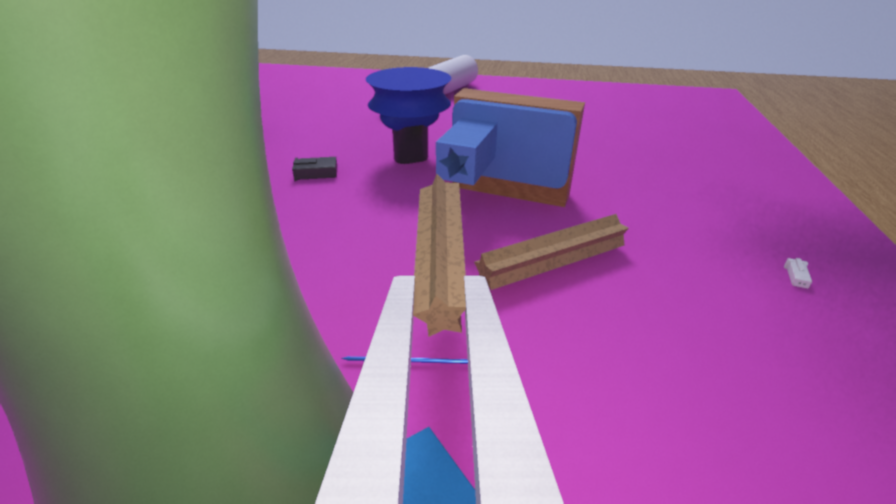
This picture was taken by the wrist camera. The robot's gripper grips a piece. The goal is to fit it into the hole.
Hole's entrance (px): (454, 163)
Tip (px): (440, 191)
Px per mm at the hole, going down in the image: 1.7
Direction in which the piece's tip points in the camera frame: [0.00, -0.57, 0.82]
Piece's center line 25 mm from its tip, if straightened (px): (418, 217)
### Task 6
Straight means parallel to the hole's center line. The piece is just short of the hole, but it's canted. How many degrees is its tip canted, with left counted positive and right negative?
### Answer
+22°
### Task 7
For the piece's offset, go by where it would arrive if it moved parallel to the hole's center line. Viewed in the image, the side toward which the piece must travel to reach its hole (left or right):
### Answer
Left
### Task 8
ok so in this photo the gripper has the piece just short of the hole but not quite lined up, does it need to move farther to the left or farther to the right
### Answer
farther to the left
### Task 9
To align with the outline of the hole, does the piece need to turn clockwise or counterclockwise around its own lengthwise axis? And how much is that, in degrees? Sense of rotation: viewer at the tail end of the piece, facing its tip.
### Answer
8 deg counterclockwise
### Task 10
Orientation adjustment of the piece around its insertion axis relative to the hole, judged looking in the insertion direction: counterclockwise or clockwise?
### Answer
counterclockwise
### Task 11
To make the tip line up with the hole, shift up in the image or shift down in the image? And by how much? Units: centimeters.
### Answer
0.68 cm down
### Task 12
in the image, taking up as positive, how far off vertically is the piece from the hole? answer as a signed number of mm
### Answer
+6.8 mm
